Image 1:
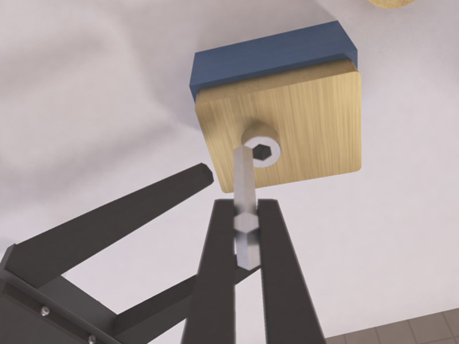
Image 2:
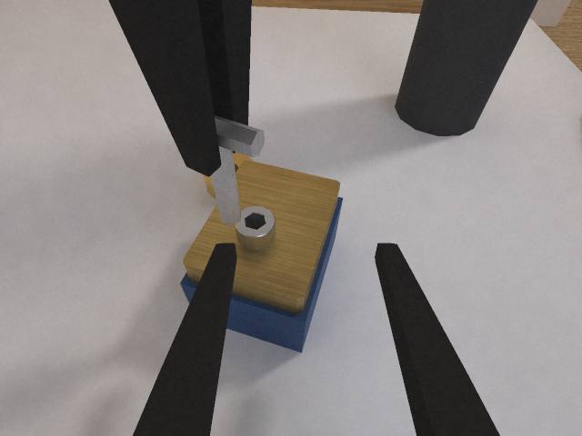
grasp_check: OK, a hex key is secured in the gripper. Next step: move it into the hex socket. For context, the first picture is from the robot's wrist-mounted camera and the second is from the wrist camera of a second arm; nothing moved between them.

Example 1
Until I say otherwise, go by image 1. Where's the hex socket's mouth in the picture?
(261, 152)
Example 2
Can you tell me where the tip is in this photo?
(242, 152)
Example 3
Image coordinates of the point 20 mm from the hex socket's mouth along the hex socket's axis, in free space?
(264, 180)
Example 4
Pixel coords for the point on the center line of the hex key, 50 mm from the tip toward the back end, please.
(246, 239)
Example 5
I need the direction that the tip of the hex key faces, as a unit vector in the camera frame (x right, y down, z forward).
[0.00, -0.64, 0.77]
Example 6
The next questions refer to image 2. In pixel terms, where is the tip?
(231, 218)
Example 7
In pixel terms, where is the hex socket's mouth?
(255, 220)
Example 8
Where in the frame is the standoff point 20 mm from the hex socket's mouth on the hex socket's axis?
(252, 190)
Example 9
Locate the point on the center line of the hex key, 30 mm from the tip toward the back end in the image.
(222, 166)
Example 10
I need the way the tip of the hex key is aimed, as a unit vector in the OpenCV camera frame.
[-0.02, 0.64, 0.77]
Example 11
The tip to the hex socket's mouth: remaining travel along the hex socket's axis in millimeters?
8 mm
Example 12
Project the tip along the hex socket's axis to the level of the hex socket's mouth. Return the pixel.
(233, 228)
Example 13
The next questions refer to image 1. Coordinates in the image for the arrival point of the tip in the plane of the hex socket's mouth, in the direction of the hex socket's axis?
(242, 142)
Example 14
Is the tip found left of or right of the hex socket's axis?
left
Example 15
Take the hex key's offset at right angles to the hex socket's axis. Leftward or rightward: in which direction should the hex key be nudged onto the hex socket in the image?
Rightward
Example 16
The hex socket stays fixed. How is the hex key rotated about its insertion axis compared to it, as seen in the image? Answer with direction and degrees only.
clockwise 8.3 degrees
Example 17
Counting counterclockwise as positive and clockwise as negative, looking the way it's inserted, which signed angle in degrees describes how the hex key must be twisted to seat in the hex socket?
8.3°
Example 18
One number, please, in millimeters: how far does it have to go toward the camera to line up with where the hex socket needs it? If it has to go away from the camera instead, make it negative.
-7 mm
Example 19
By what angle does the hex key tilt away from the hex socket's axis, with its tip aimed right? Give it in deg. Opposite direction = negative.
0.0
